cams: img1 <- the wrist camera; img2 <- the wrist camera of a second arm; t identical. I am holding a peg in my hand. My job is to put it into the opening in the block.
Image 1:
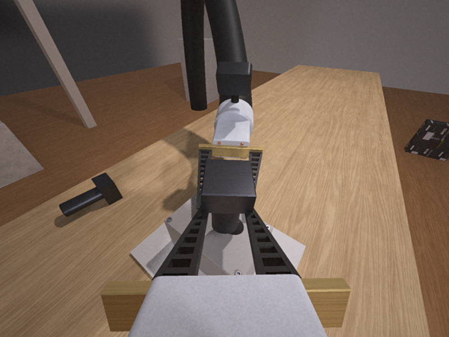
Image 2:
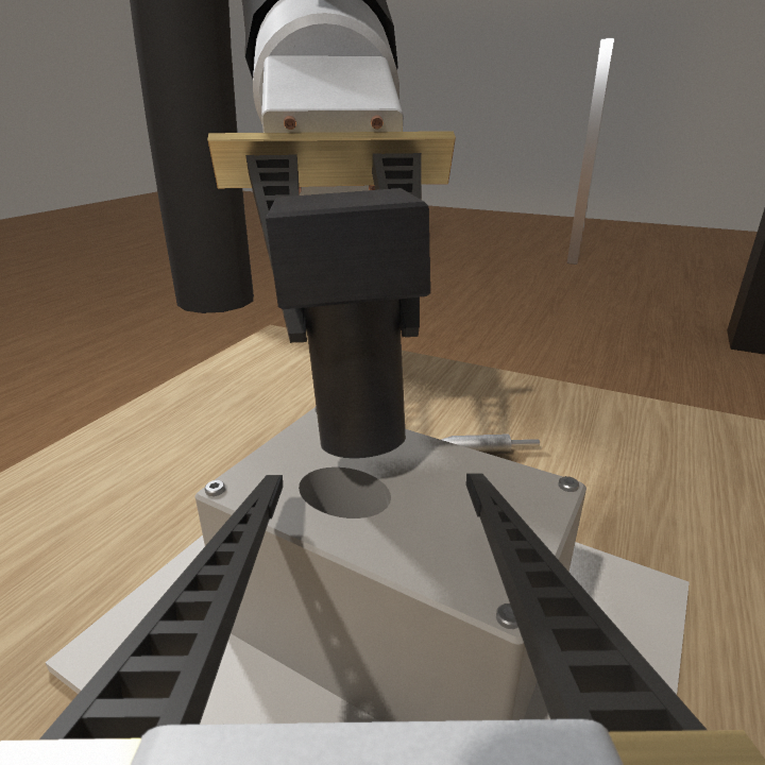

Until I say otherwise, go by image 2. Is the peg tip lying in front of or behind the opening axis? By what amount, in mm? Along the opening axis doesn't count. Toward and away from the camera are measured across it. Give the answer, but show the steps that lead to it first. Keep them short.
Image 2: tip at (363, 443), opening at (344, 491)
Image 1: tip at (224, 225), opening at (231, 224)
Let g be the gap along the axis, d the offset away from image 2's camera, and s the offset to the right in image 2
s ≈ 6.9 mm
In image 2 it looks 15.3 mm out along the axis: 0.78 g + 0.62 d - 0.01 s = 15.3
In image 1 it looks -1.6 mm out along the axis: 0.54 g - 0.84 d + 0.01 s = -1.6
Solving: g = 12.0 mm, d = 9.7 mm
So: behind, 9.7 mm
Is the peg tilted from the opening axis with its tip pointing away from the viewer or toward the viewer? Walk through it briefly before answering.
If it were straight, the peg would be seen about 56° from end-on
It's seen about 59° from end-on
Its rear end leans 59 - 56 = 3° away from the viewer, so its tip points toward the viewer
So: toward
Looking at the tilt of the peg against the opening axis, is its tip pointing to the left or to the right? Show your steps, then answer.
Tip at (363, 443)
50 mm back along its center line: (351, 299)
If it were straight, that would be at (360, 301)
The difference has a component of 8.9 px to the left
At about 3.37 px/mm, that's 8.9 / 3.37 = 2.6 mm
Its rear end leans asin(2.6 / 50) = 3° that way, so its tip points to the right
So: right
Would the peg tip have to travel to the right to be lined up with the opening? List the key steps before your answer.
Tip at (363, 443), opening at (344, 491)
Gap along the axis ≈ 12.0 mm
Pushed straight in, it lands at (364, 472)
Its miss has a component of 20.5 px to the right
Scale that way ≈ 2.96 px/mm
Offset = 20.5 / 2.96 = 6.9 mm
So: no
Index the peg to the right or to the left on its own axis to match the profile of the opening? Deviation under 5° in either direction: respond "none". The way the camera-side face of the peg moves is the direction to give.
left
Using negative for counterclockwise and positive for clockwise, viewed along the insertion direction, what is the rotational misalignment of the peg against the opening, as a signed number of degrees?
-37°
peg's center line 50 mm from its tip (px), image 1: (226, 197)
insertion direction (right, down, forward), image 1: [-0.01, 0.77, 0.64]
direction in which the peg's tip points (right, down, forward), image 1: [-0.06, 0.74, 0.68]
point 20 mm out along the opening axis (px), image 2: (342, 440)
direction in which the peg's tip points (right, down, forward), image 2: [0.06, 0.91, 0.42]
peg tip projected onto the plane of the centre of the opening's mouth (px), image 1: (224, 231)
